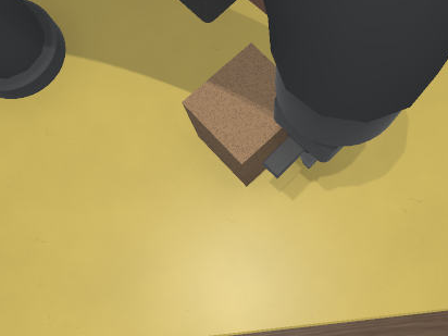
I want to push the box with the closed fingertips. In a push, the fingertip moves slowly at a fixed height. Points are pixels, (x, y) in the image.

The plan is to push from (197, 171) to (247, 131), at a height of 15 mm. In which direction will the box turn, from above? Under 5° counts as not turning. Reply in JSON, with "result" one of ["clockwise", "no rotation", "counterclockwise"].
{"result": "no rotation"}
